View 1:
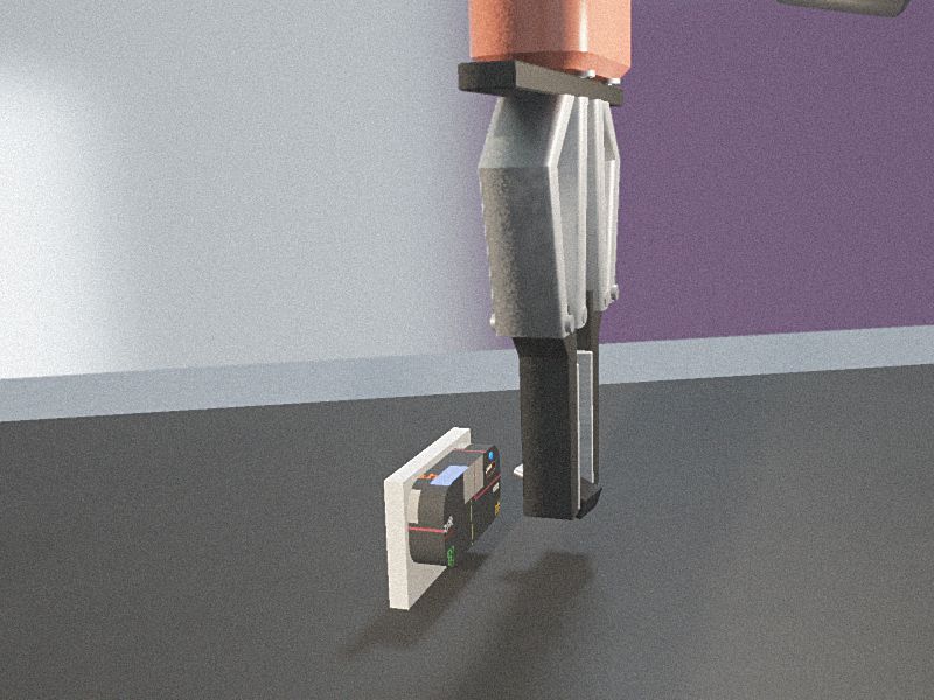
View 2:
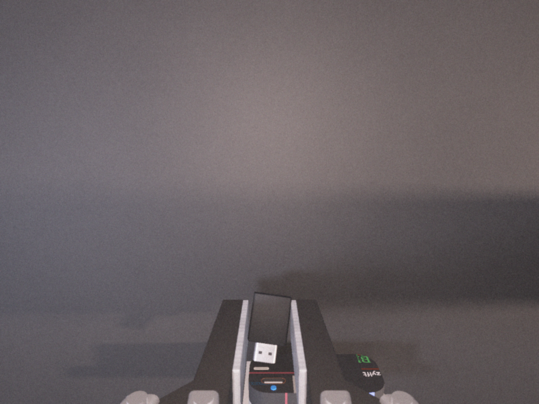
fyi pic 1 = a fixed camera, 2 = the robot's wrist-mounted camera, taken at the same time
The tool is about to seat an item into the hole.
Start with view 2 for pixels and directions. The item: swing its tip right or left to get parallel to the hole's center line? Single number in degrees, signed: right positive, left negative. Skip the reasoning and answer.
8
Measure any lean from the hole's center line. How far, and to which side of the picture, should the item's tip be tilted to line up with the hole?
8° to the right
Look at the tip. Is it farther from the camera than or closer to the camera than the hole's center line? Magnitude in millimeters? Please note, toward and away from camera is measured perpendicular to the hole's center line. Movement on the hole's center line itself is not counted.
0.4 mm farther
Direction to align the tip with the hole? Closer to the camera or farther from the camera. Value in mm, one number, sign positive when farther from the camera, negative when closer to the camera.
-0.4
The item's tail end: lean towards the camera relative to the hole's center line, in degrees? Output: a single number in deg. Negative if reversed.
-19
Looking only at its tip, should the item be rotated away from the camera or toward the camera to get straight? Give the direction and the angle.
Away from the camera, 19°
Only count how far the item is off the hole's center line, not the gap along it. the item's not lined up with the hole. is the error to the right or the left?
to the left
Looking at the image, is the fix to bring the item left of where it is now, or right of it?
The fix is to bring it right.
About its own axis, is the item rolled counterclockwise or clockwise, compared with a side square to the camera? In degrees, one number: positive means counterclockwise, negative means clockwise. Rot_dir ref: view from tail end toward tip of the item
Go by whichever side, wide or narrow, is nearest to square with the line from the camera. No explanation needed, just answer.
3
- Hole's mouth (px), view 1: (490, 469)
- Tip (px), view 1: (518, 468)
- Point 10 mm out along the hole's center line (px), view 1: (523, 471)
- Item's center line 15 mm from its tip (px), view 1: (563, 489)
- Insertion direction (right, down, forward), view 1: [-0.95, -0.03, 0.32]
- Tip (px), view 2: (263, 361)
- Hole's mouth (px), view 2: (273, 380)
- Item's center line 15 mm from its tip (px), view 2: (269, 319)
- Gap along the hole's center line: 7.5 mm
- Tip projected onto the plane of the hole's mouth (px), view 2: (264, 379)
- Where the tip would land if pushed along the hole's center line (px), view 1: (494, 467)
